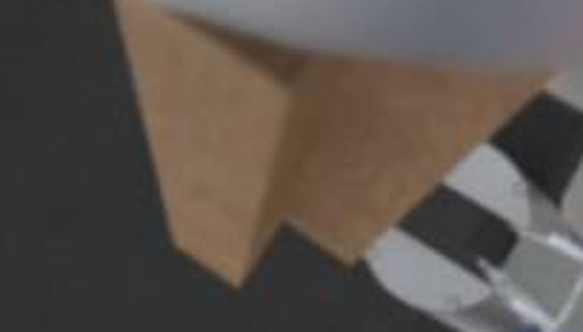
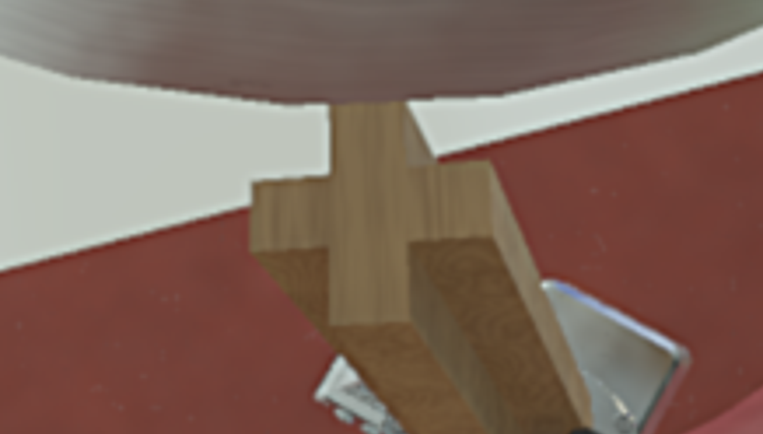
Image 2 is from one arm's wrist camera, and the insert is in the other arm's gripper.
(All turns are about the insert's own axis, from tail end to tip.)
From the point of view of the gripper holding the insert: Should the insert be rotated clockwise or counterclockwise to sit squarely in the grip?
Counterclockwise

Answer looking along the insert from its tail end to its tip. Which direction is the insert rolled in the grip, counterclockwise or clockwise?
Clockwise
